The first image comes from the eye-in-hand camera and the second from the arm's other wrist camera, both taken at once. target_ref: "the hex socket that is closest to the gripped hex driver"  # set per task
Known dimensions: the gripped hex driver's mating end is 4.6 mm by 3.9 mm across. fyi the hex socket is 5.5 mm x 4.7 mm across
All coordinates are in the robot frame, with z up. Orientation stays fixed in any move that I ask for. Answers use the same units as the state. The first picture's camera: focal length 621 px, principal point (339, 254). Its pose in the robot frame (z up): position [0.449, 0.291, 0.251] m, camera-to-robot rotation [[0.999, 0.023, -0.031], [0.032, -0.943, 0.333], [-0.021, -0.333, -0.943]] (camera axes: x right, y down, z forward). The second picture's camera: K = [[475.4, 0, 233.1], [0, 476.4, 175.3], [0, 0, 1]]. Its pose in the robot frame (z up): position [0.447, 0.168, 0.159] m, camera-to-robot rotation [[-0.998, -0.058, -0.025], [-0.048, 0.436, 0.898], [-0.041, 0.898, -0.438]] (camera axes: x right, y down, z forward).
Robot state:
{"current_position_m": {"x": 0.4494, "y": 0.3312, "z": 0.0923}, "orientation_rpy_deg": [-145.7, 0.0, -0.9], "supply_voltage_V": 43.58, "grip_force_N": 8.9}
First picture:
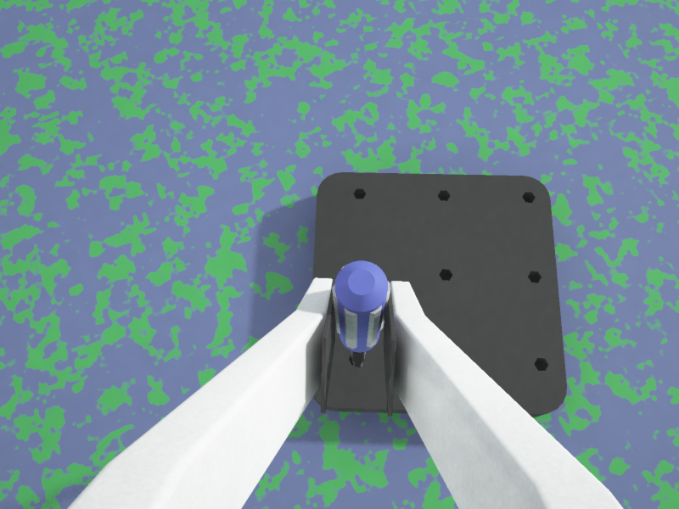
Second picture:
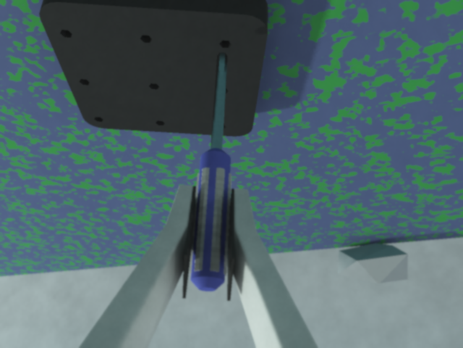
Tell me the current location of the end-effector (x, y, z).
{"x": 0.4494, "y": 0.3312, "z": 0.0923}

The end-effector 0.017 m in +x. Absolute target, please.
{"x": 0.4664, "y": 0.3312, "z": 0.0923}

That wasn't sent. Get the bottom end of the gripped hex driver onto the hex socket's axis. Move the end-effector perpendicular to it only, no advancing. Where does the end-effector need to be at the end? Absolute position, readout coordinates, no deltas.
{"x": 0.4484, "y": 0.3336, "z": 0.0923}
